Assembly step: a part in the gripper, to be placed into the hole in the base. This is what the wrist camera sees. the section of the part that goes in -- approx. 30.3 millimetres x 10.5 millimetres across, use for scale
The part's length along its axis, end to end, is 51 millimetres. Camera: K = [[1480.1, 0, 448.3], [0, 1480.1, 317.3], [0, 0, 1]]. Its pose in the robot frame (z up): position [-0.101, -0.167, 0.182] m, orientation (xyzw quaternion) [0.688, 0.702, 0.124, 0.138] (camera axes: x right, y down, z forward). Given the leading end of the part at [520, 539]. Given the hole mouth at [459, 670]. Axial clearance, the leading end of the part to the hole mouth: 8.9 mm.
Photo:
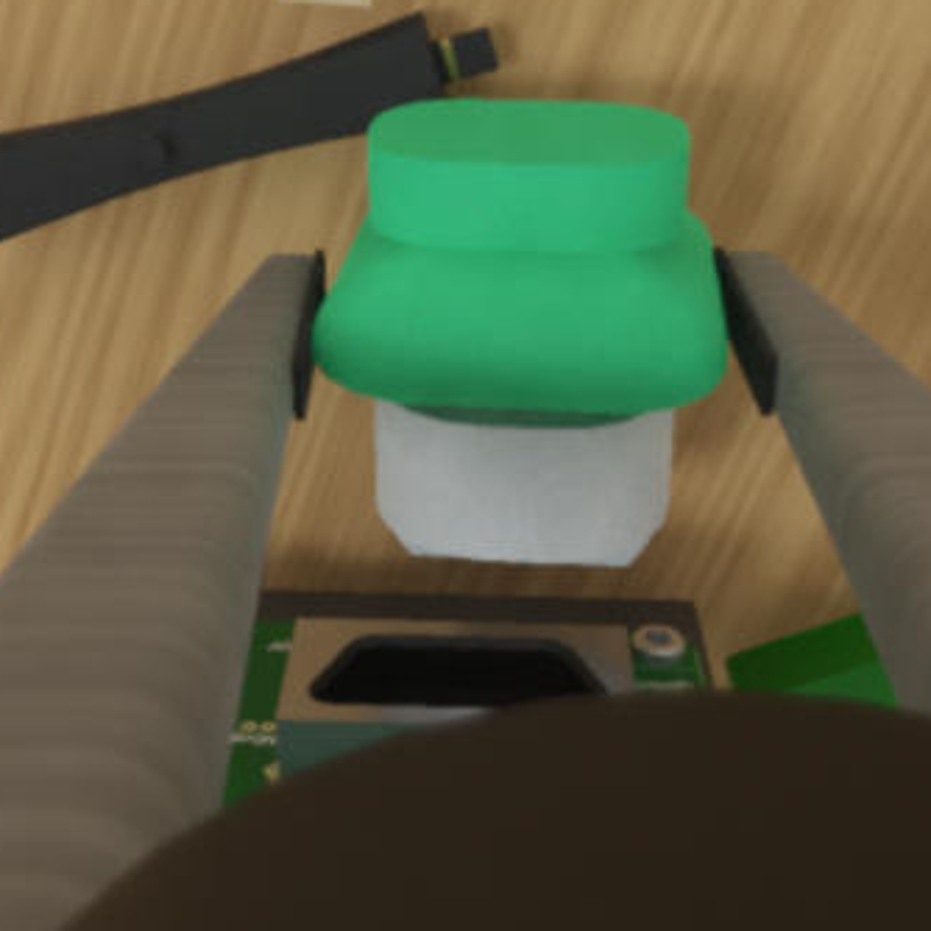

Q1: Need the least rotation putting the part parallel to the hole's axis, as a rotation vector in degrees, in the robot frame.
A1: [0, -2, -1]

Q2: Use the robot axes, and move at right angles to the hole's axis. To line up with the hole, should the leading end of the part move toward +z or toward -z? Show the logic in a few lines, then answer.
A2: Move to the right ≈ -6.7 mm, along [0.00, 1.00, 0.02]
Move further from the camera ≈ -14.7 mm, along [0.00, 0.02, -1.00]
z: -6.7 × 0.02 + -14.7 × -1.0 = 14.6 mm
Final answer: +z

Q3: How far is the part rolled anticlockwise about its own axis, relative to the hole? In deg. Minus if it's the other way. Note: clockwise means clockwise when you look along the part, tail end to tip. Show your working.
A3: Across its tip, its midline runs from [414, 534] to [628, 545]
Matched to the hole, that would run from [413, 538] to [628, 540]
So it's rolled about 5° clockwise
Final answer: -5

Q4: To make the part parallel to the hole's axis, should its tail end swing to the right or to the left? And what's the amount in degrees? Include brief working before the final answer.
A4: Tip at [520, 539]
50 mm back along its center line: [527, 143]
If it were straight, that would be at [536, 138]
The difference has a component of 8.4 px to the left
At about 9.21 px/mm, that's 8.4 / 9.21 = 0.9 mm
Its tail end leans asin(0.9 / 50) = 1° that way, so its tip points to the right
Final answer: right, 1 degree

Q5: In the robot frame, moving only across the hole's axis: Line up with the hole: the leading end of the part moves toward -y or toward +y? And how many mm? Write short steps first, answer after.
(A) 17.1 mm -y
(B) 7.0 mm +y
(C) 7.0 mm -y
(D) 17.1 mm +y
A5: Move to the right ≈ -6.7 mm, along [0.00, 1.00, 0.02]
Move further from the camera ≈ -14.7 mm, along [0.00, 0.02, -1.00]
y: -6.7 × 1.0 + -14.7 × 0.02 = -7.0 mm
Final answer: C

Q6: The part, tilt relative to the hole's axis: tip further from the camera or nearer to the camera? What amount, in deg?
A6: further, 2 degrees

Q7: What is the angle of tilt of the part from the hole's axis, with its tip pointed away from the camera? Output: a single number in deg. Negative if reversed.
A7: 2

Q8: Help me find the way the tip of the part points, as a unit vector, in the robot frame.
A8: [1.00, 0.02, -0.04]

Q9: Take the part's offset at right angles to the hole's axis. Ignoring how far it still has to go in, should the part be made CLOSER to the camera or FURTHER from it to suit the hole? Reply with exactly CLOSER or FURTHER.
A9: CLOSER

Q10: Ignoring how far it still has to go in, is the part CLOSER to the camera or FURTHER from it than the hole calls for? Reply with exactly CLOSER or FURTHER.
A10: FURTHER
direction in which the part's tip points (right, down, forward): [0.00, 0.92, 0.40]
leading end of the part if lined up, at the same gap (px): [461, 603]
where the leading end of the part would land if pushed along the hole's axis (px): [518, 603]
